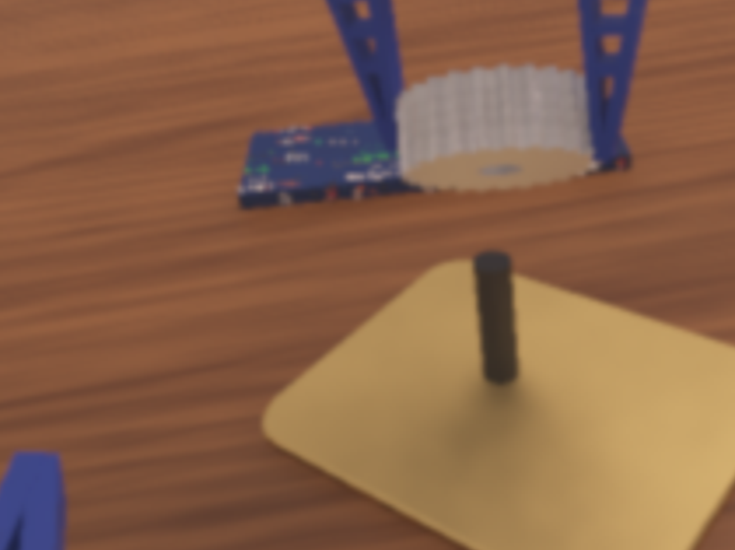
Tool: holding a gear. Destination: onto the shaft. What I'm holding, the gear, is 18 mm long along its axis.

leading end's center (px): (500, 170)
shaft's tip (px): (492, 260)
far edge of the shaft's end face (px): (491, 250)
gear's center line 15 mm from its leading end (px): (495, 108)

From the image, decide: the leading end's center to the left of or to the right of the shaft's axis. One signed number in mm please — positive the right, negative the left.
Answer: 3.6

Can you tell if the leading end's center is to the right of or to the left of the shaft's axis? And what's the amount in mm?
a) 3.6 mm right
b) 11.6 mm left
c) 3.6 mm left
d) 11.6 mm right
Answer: a

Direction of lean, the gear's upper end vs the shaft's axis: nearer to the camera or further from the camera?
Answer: further

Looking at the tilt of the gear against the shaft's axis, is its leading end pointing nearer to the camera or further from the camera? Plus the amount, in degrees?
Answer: nearer, 41 degrees

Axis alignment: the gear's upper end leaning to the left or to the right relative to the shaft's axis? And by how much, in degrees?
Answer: 0 degrees
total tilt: 41 degrees
